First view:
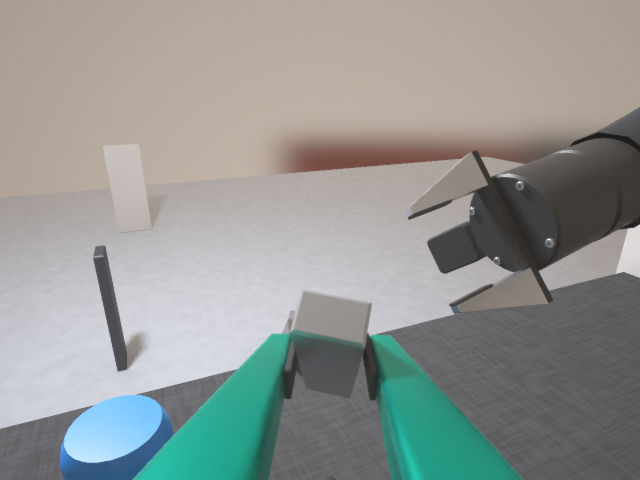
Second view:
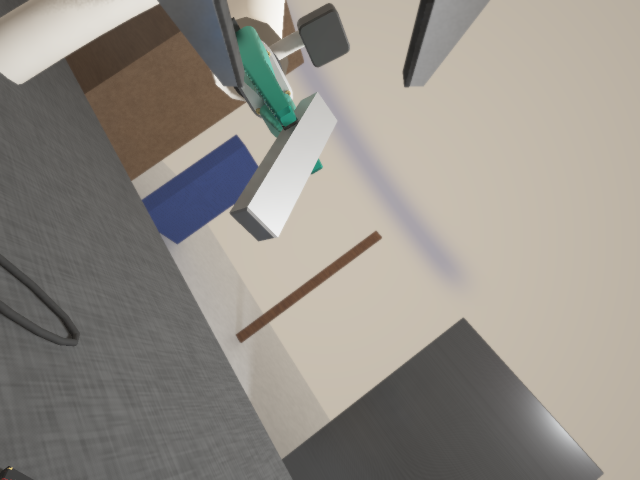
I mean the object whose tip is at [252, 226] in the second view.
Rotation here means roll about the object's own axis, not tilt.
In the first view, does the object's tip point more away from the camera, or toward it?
away
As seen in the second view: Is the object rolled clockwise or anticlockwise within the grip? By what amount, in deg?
11° anticlockwise
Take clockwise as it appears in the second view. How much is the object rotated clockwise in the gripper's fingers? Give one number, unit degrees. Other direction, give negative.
-11
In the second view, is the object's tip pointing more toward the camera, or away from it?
toward
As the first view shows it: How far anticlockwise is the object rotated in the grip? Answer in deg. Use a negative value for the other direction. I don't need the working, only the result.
-11
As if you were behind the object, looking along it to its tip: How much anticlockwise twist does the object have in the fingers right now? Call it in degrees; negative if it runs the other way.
-11
